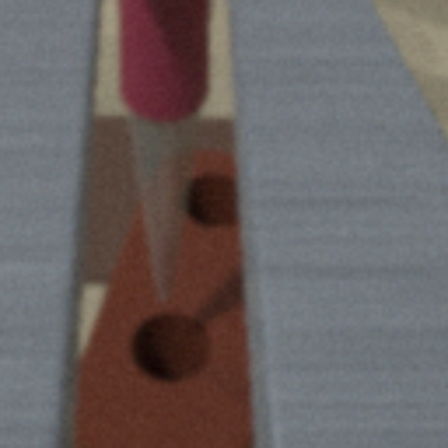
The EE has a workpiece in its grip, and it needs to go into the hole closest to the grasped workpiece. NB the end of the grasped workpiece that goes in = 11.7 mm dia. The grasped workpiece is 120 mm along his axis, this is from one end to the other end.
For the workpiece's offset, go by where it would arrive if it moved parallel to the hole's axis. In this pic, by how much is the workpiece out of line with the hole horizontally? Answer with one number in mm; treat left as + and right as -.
+1.1 mm

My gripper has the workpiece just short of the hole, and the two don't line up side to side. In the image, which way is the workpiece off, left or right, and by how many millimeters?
Left, 1.1 mm

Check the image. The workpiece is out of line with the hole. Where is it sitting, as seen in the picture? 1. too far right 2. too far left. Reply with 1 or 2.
2
